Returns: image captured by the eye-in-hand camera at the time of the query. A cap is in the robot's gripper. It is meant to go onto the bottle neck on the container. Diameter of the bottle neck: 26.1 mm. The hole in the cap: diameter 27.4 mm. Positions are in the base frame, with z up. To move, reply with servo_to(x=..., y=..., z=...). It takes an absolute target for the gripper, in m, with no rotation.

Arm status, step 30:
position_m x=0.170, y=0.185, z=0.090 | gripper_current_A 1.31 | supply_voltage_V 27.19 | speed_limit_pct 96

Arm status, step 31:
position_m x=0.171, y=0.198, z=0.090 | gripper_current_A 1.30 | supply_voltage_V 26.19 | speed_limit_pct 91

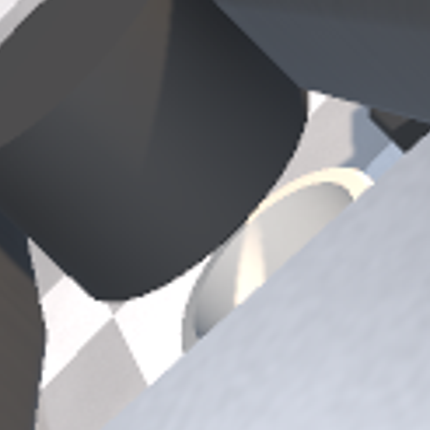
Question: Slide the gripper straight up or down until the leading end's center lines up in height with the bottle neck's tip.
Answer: servo_to(x=0.171, y=0.198, z=0.080)
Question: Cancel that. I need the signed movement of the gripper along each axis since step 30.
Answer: x=0.001, y=0.013, z=0.000
